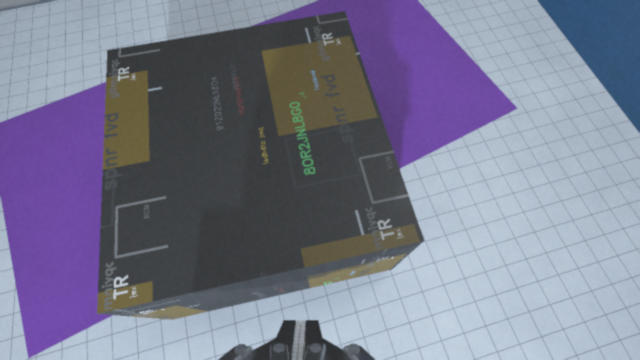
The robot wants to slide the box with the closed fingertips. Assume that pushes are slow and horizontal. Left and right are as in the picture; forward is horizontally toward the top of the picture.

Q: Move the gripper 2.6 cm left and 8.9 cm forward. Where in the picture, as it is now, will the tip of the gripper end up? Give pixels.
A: (258, 170)

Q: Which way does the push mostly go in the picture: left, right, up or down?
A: up

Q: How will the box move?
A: It slides along with almost no turn.

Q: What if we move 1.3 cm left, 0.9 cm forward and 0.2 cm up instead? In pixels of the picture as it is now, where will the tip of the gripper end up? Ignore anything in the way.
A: (273, 321)

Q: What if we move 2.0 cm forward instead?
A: (302, 298)
